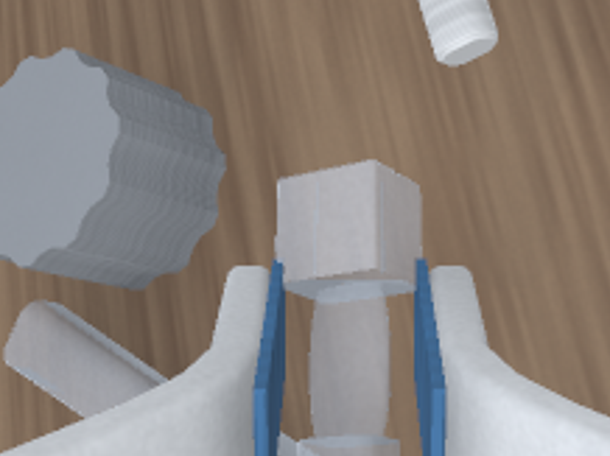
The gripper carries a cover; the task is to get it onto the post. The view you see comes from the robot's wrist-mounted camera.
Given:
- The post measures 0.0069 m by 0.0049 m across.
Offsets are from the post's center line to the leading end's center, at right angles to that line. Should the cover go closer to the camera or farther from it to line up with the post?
Closer

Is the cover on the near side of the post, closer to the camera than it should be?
No

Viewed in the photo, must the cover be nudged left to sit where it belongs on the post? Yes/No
No

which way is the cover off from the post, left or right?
left

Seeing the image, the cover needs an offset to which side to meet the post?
The right

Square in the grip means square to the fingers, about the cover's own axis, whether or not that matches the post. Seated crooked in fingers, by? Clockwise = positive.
-32°

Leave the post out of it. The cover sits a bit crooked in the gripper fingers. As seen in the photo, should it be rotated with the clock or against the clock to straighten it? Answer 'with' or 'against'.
with

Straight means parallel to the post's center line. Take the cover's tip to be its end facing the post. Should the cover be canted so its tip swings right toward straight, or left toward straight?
Left
